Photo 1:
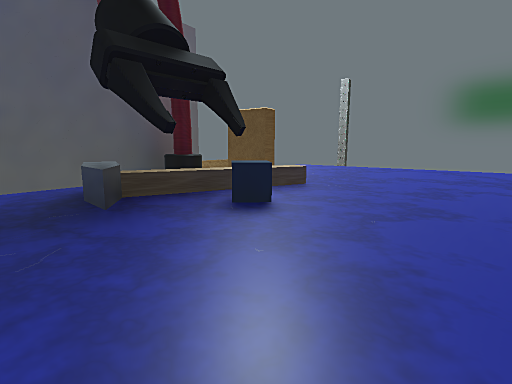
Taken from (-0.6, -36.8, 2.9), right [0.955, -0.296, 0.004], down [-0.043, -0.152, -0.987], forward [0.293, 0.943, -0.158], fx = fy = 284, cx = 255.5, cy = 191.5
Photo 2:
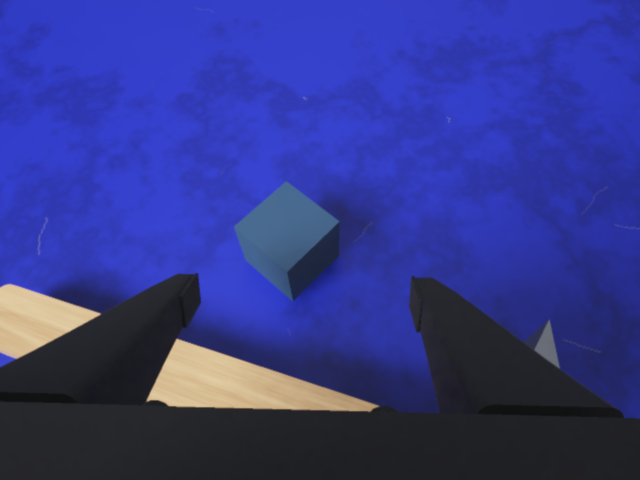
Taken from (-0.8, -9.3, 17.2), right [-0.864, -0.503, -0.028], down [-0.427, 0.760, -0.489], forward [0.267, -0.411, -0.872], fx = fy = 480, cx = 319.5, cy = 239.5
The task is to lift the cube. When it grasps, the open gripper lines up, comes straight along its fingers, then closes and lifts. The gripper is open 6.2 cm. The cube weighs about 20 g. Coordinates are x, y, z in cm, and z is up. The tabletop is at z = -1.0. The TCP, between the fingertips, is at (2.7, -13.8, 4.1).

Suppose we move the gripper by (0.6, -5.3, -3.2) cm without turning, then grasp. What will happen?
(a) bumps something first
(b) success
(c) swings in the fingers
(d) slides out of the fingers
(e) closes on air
a

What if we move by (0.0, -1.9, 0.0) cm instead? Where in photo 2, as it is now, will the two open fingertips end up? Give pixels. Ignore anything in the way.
(236, 239) and (436, 241)

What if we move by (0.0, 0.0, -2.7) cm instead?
(220, 320) and (400, 323)

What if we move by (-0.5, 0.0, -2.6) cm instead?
(229, 324) and (411, 328)

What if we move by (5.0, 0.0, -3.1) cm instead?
(114, 260) and (276, 262)

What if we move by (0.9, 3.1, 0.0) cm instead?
(105, 362) and (330, 367)

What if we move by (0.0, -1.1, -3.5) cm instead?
(241, 301) and (409, 304)

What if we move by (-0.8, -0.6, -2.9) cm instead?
(248, 319) and (426, 322)
